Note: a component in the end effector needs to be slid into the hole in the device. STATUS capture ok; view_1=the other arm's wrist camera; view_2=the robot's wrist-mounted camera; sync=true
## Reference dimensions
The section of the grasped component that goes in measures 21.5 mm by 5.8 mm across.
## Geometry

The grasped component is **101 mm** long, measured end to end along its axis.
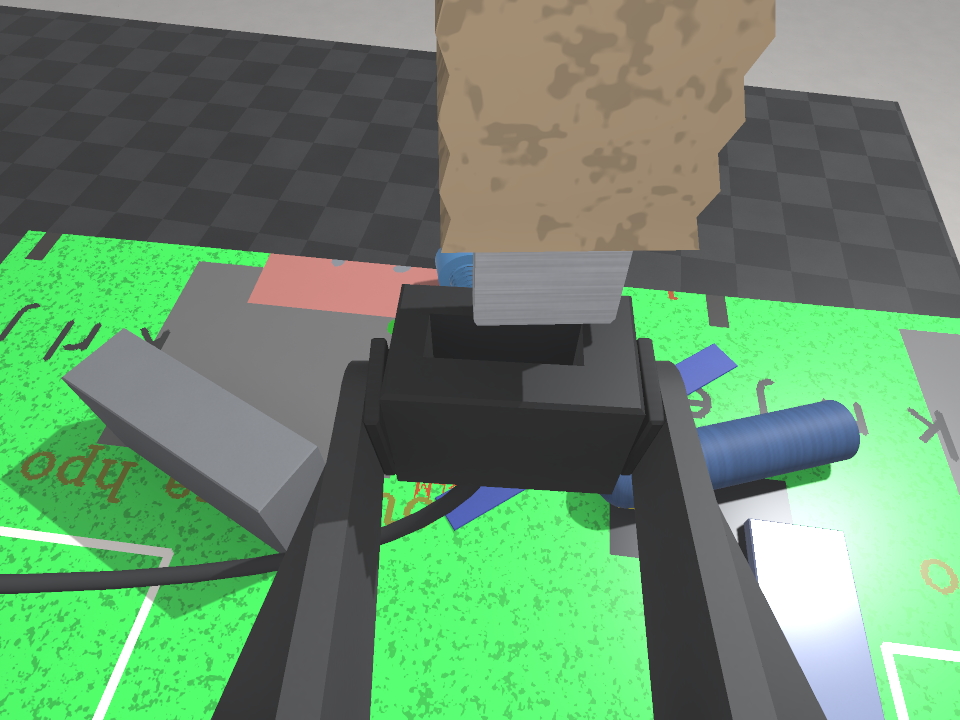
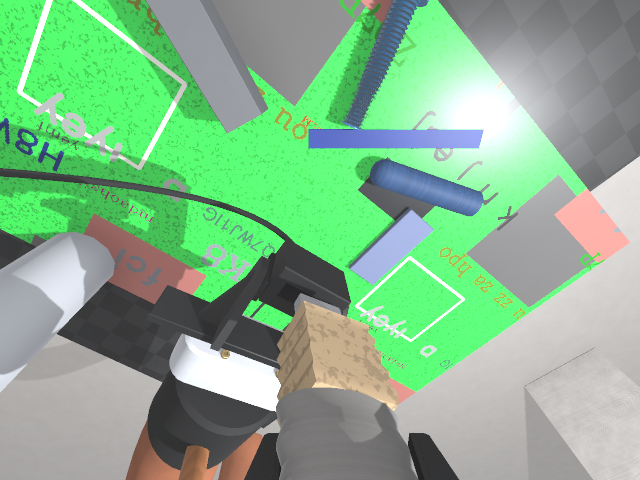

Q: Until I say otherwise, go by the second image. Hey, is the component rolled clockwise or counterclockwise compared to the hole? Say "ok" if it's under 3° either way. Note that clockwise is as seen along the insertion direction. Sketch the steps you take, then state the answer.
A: Across its tip, its midline runs from [297, 297] to [335, 312]
Matched to the hole, that would run from [299, 295] to [334, 313]
So it's rolled about 7° counterclockwise
=> counterclockwise
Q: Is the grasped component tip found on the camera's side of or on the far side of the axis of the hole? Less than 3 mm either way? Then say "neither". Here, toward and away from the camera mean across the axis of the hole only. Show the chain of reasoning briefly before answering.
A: The second image: tip at [317, 305], hole at [303, 300]
The first image: tip at [542, 312], hole at [504, 339]
Let g be the gap along the axis, d the offset away from the second image's camera, and s the offset to the right in the second image
s ≈ 6.5 mm
In the second image it looks 2.3 mm out along the axis: 0.64 g + 0.77 d - 0.03 s = 2.3
In the first image it looks 4.5 mm out along the axis: 0.63 g - 0.61 d + 0.48 s = 4.5
Solving: g = 3.0 mm, d = 0.8 mm
=> neither
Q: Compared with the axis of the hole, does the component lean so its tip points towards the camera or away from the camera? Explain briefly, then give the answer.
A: Tip at [317, 305]
50 mm back along its center line: [336, 399]
If it were straight, that would be at [325, 408]
The difference has a component of 7.2 px towards the camera
At about 1.95 px/mm, that's 7.2 / 1.95 = 3.7 mm
Its tail end leans asin(3.7 / 50) = 4° that way, so its tip points away from the camera
=> away
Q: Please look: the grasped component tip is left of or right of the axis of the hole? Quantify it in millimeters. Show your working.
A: Tip at [317, 305], hole at [303, 300]
Gap along the axis ≈ 3.0 mm
Pushed straight in, it lands at [316, 300]
Its miss has a component of 13.4 px right
Scale that way ≈ 2.08 px/mm
Offset = 13.4 / 2.08 = 6.4 mm
=> 6.4 mm right
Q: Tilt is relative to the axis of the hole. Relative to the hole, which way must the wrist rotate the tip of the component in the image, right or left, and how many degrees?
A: Right, 4 degrees
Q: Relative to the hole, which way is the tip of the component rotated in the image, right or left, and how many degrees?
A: Left, 4 degrees
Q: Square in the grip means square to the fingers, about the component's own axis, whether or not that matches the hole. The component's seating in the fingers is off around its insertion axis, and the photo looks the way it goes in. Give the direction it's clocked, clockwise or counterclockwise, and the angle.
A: clockwise, 29°
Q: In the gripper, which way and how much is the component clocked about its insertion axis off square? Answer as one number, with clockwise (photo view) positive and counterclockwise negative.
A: 29°
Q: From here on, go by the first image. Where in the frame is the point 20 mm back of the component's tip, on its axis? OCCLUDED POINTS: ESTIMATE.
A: [557, 199]
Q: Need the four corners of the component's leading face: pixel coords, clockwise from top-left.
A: [475, 301], [603, 299], [610, 323], [477, 325]
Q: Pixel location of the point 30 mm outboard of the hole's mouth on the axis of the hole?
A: [514, 177]
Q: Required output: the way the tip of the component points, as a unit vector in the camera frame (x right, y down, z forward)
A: [-0.03, 0.68, 0.73]
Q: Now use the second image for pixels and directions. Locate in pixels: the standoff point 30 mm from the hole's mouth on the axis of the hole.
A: [304, 350]
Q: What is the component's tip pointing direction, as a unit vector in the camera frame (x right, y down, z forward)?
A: [-0.12, -0.39, 0.91]
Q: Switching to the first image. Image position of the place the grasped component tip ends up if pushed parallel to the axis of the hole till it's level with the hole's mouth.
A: [540, 324]
